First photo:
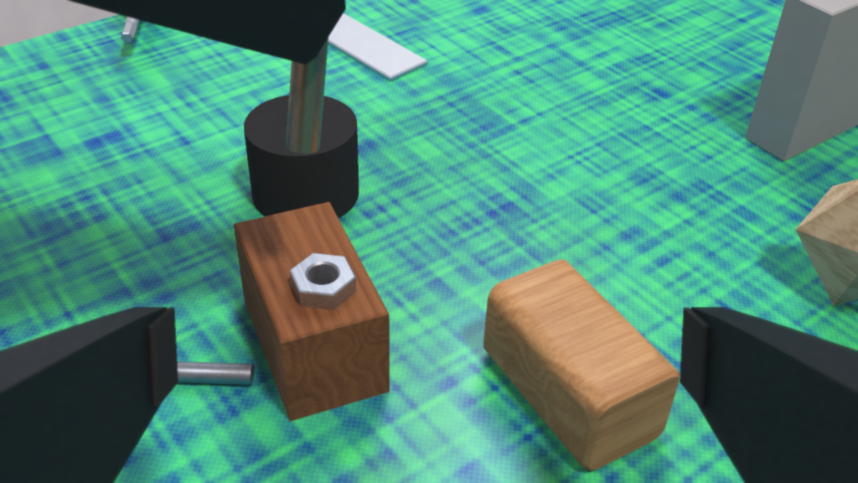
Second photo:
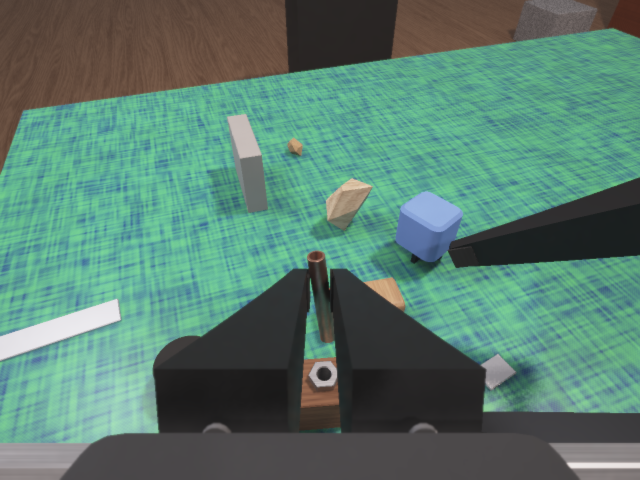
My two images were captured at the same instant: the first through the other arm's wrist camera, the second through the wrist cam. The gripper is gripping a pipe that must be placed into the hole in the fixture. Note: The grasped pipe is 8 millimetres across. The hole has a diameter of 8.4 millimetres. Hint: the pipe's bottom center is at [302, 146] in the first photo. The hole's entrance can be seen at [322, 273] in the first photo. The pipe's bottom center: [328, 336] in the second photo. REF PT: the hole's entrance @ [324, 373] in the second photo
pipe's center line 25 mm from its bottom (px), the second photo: [322, 300]

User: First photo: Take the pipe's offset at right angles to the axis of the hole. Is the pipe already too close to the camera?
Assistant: Yes
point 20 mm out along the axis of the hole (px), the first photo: [318, 215]

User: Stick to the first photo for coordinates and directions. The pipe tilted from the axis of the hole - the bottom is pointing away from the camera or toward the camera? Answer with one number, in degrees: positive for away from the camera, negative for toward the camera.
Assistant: -8
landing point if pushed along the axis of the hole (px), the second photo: [326, 378]
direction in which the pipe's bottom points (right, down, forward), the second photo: [0.11, 0.81, 0.57]
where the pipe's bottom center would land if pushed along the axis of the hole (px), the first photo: [312, 278]
